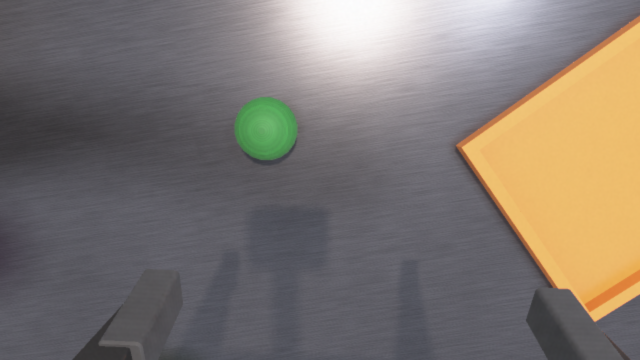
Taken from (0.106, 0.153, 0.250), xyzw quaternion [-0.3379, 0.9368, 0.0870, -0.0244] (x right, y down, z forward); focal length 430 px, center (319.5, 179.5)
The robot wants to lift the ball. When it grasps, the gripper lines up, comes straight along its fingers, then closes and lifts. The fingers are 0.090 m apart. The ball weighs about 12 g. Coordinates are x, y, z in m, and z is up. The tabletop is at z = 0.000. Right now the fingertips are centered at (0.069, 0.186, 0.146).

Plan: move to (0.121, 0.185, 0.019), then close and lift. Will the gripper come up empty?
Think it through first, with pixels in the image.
Open fingertips: (181, 126) and (349, 134)
Their height above the table: 0.019 m
Way in: clear.
The fingers overlap it by 0.015 m from their tips.
Width at the pads: 0.032 m
Once gripped, the pads press on it about 10° from head-on.
Weight: about 12 g
Center of mass: (266, 128)
The pads can hold that.
Answer: No

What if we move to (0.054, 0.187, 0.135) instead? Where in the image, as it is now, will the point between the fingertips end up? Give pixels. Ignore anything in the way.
(389, 312)

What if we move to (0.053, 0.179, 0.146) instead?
(418, 312)

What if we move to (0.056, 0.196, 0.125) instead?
(361, 310)

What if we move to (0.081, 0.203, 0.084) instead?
(295, 238)

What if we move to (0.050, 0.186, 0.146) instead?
(408, 338)
